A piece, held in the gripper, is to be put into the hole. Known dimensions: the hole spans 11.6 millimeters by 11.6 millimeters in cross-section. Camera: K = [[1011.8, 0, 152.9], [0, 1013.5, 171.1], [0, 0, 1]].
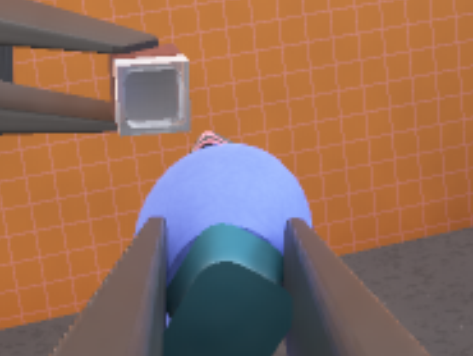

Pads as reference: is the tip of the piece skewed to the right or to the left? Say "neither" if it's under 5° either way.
neither
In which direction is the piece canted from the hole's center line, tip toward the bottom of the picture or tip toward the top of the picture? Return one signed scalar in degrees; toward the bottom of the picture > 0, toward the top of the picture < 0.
0
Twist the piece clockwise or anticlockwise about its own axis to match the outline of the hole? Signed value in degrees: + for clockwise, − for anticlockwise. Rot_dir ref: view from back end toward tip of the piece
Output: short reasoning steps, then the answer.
Across its tip, its midline runs from (193, 155) to (242, 181)
Matched to the hole, that would run from (189, 169) to (245, 167)
So it's rolled about 31° clockwise
Final answer: -31
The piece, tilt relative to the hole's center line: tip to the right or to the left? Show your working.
Tip at (217, 168)
50 mm back along its center line: (224, 288)
If it were straight, that would be at (293, 284)
The difference has a component of 67.4 px to the left
At about 8.33 px/mm, that's 67.4 / 8.33 = 8.1 mm
Its back end leans asin(8.1 / 50) = 9° that way, so its tip points to the right
Final answer: Right
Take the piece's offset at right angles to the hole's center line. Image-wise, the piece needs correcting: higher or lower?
Higher
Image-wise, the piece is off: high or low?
Low
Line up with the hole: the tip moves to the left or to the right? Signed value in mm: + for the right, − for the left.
-6.0
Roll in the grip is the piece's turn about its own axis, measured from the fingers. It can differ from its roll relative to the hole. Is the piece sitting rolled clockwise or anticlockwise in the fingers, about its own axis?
Clockwise
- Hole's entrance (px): (154, 98)
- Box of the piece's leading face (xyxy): [179, 131, 256, 205]
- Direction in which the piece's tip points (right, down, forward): [0.04, -0.28, 0.96]
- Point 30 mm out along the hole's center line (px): (174, 135)
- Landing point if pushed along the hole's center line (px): (183, 116)
